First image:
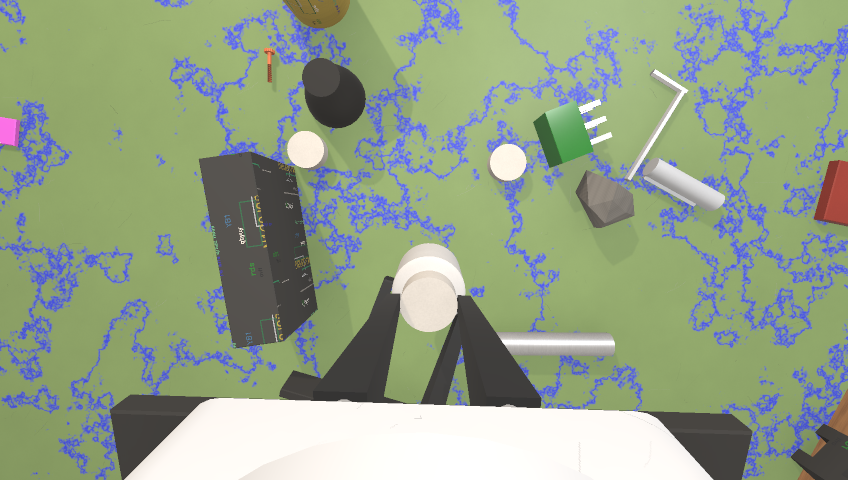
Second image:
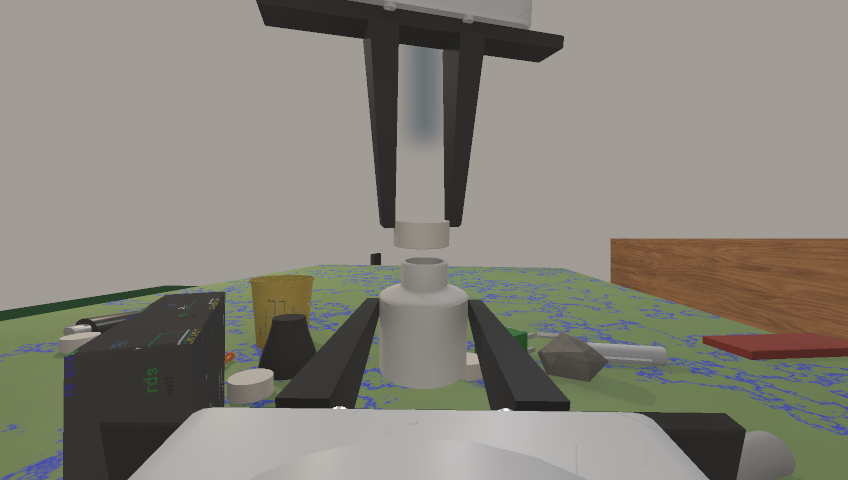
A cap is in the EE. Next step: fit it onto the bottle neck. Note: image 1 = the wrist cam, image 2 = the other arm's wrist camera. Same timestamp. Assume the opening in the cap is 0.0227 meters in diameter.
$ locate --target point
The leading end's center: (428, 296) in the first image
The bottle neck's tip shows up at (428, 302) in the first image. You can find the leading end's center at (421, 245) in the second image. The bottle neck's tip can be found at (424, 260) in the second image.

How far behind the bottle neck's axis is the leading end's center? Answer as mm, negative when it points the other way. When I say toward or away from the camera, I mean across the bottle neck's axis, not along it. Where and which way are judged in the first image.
-6.1
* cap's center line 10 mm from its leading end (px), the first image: (428, 303)
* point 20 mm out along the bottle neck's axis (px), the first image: (427, 319)
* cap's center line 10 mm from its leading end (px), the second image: (421, 224)
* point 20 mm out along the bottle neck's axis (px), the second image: (424, 217)
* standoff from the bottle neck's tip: 6.5 mm
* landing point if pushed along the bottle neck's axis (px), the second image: (421, 258)
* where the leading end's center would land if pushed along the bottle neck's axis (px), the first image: (429, 291)

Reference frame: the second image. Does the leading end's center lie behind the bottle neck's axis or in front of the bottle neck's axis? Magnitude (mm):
5.9 mm behind

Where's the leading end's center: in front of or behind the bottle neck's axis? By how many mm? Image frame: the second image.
5.9 mm behind
